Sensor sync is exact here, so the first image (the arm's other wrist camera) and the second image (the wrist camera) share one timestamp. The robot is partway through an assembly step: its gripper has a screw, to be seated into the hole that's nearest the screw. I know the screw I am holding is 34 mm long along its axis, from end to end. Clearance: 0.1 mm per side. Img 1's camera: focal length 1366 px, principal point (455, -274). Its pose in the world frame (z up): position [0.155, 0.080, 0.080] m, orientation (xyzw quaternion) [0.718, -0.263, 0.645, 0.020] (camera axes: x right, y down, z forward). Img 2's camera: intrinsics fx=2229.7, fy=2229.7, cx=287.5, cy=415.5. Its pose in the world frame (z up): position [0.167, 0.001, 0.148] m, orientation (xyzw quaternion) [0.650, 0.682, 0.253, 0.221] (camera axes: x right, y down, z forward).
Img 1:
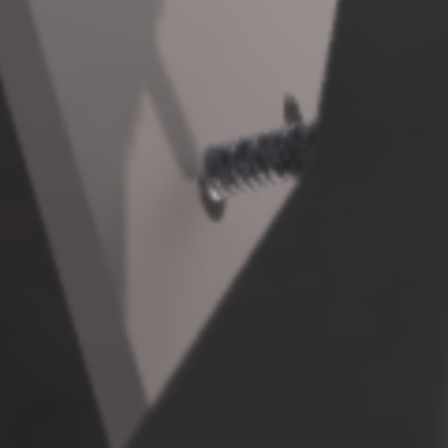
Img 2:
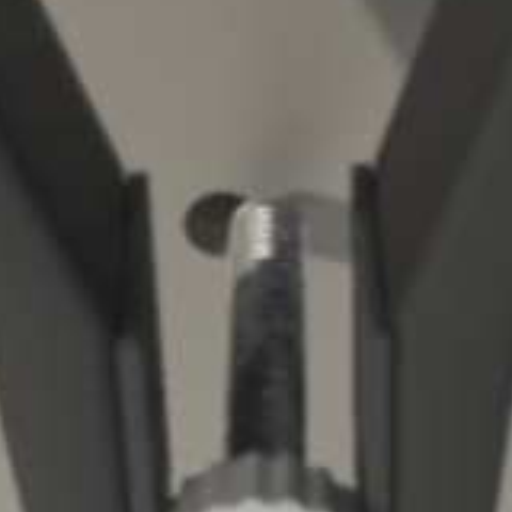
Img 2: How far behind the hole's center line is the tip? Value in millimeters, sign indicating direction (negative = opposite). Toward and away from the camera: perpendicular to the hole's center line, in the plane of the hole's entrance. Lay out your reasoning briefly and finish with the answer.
Img 2: tip at (267, 227), hole at (222, 224)
Img 1: tip at (212, 172), hole at (212, 192)
Let g be the gap along the axis, d the offset away from img 2's camera, and s the offset to the right in img 2
s ≈ 3.0 mm
In img 2 it looks 0.2 mm out along the axis: 0.56 g + 0.83 d - 0.01 s = 0.2
In img 1 it looks 0.4 mm out along the axis: 0.91 g + 0.31 d - 0.27 s = 0.4
Solving: g = 1.6 mm, d = -0.8 mm
Final answer: -0.8
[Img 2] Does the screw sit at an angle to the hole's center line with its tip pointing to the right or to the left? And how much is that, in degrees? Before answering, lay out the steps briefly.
Tip at (267, 227)
20 mm back along its center line: (265, 420)
If it were straight, that would be at (274, 420)
The difference has a component of 9.1 px to the left
At about 17.07 px/mm, that's 9.1 / 17.07 = 0.5 mm
Its rear end leans asin(0.5 / 20) = 1° that way, so its tip points to the right
Final answer: 1° right
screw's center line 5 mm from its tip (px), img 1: (263, 159)
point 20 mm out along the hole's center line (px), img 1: (416, 136)
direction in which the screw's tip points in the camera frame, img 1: [-0.94, 0.29, 0.16]
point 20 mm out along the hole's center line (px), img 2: (224, 415)
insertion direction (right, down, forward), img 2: [-0.03, -0.63, 0.77]
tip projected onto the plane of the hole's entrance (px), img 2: (267, 213)
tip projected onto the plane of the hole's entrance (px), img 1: (196, 177)
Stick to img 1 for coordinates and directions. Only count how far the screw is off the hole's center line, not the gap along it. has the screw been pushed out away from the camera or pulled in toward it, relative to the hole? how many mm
pulled in toward the camera, 2.6 mm
